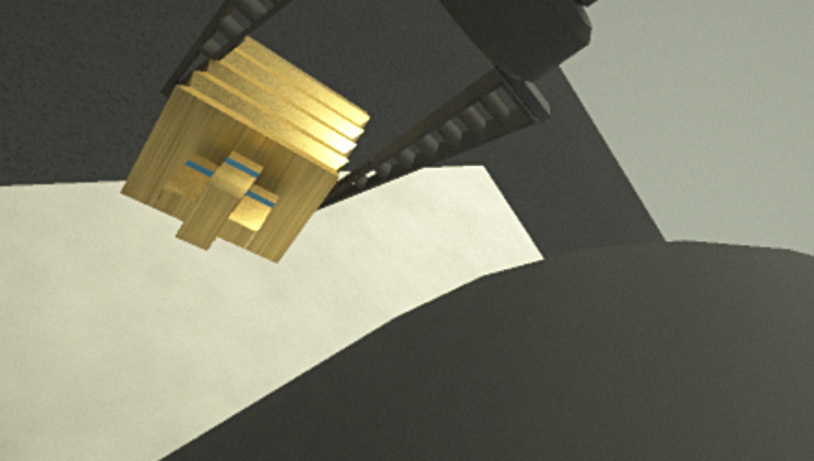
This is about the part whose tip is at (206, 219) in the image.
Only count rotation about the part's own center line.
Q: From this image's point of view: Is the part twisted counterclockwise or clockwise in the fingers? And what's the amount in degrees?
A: counterclockwise, 15°
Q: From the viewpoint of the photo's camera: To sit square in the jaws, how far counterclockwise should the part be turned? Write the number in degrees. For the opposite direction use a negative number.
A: -15
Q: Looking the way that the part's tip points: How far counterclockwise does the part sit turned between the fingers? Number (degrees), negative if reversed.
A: -15
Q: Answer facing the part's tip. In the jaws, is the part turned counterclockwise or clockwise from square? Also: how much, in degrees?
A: counterclockwise, 15°
